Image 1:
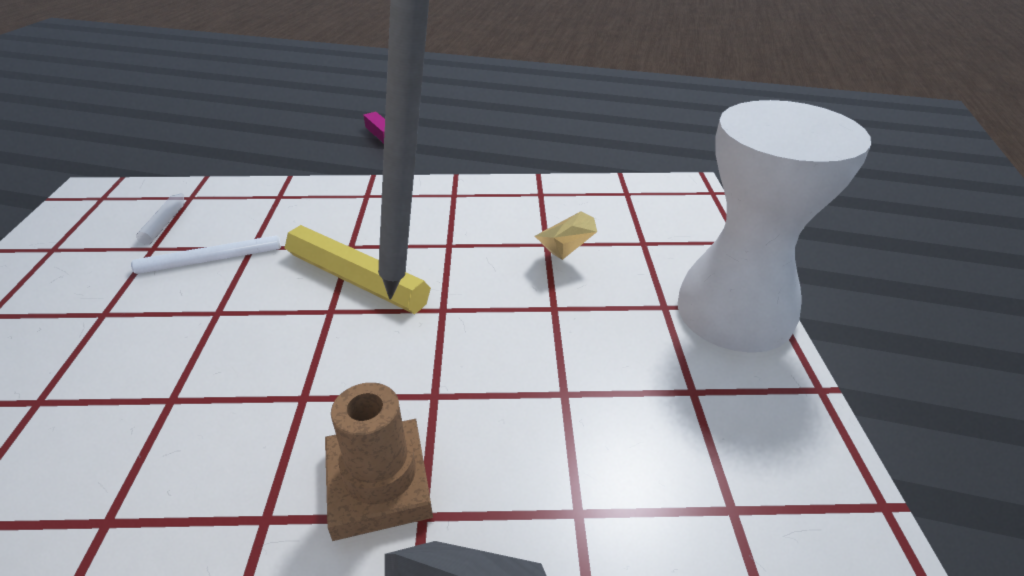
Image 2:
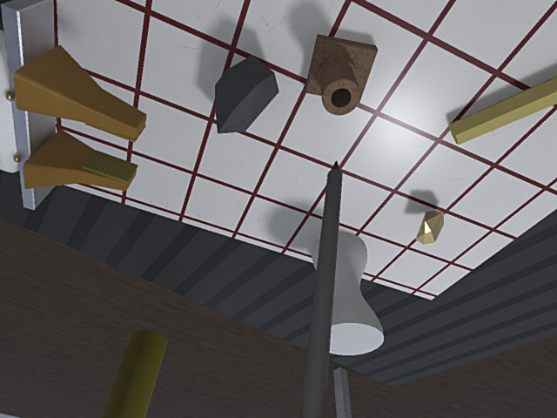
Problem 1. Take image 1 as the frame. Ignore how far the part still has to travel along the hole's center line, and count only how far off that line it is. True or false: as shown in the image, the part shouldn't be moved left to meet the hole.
False
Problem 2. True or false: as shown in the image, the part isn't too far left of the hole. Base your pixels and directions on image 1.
True
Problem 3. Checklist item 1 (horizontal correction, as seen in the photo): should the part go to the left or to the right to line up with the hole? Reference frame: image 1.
Left
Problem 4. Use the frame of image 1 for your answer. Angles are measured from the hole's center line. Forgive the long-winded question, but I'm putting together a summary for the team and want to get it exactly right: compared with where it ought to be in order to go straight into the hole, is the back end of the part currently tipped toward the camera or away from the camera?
Toward
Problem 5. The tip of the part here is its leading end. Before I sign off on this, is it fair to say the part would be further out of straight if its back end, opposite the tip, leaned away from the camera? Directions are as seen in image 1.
No
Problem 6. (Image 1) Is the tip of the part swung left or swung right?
It's swung left.
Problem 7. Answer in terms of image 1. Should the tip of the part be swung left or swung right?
It should be swung right.
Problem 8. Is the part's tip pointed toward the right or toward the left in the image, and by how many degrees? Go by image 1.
Toward the left, 9°
